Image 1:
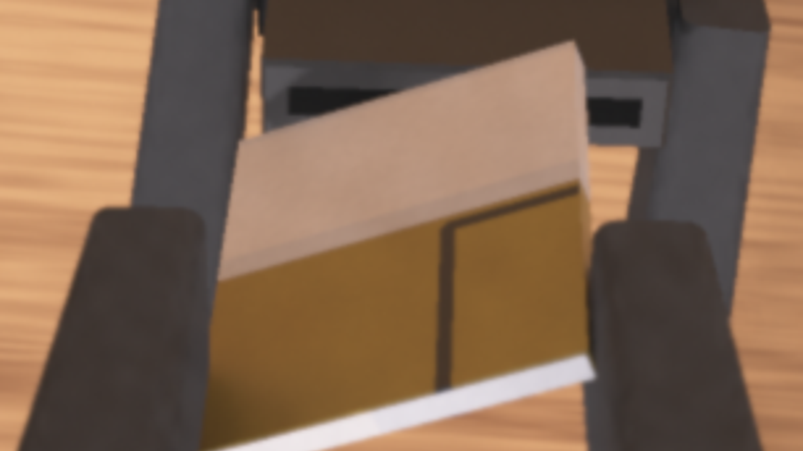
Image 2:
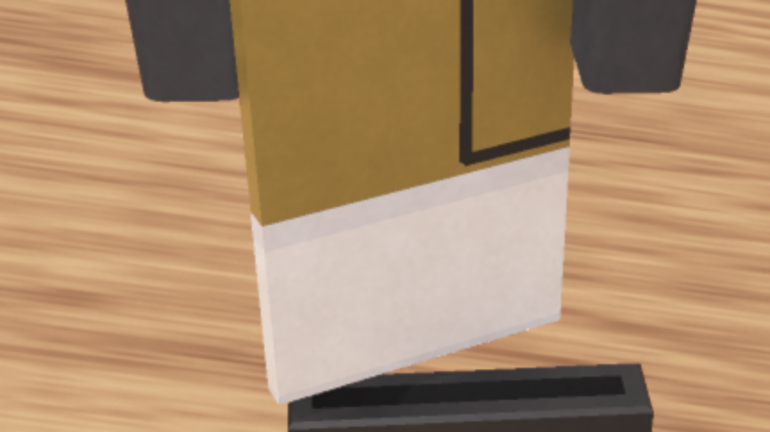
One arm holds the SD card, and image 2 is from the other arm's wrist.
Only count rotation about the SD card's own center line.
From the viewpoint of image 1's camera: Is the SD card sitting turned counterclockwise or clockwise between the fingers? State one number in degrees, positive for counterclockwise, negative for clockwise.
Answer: 22
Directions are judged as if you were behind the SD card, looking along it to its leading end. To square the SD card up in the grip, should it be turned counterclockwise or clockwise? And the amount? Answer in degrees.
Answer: 22° clockwise
